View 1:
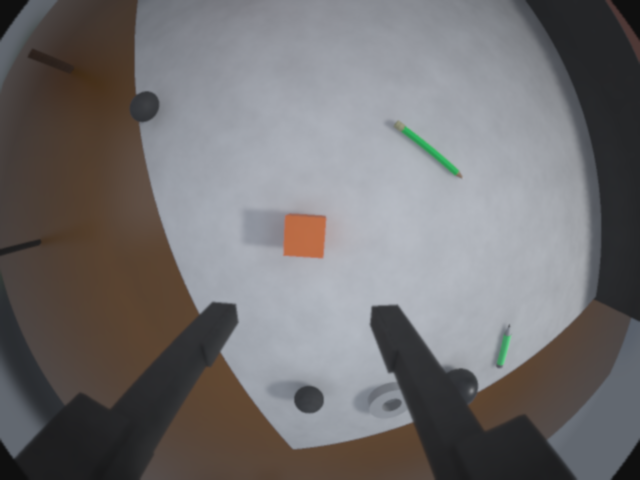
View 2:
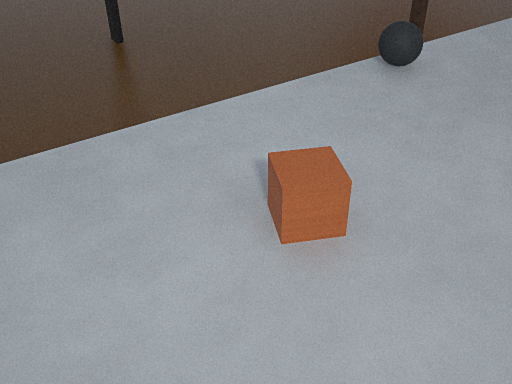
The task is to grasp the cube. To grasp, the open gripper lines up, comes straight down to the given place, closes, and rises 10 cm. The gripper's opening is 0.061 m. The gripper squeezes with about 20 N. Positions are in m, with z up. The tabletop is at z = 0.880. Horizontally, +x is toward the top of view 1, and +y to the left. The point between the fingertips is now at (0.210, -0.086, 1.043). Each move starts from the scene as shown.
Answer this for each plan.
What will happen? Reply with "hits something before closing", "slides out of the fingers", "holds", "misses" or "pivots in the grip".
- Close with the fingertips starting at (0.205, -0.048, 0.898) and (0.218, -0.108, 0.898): holds
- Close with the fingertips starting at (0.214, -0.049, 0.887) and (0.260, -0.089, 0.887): slides out of the fingers
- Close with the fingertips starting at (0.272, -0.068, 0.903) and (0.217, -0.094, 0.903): hits something before closing
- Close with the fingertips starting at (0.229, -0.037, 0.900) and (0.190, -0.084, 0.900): slides out of the fingers
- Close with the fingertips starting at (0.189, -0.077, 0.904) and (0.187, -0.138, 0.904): misses
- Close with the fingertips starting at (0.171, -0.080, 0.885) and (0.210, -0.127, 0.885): misses
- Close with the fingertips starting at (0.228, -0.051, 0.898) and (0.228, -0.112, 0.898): holds
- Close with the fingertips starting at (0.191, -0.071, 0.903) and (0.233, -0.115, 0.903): slides out of the fingers
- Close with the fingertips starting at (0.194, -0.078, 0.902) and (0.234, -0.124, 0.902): slides out of the fingers
